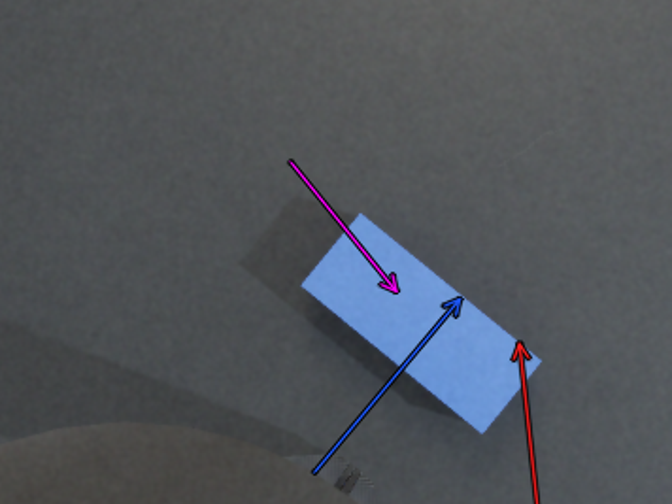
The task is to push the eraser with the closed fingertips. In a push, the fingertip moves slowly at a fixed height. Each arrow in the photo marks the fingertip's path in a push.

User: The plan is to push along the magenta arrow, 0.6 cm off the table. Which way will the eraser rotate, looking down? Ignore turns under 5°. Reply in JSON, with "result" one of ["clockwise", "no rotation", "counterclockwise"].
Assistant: {"result": "no rotation"}
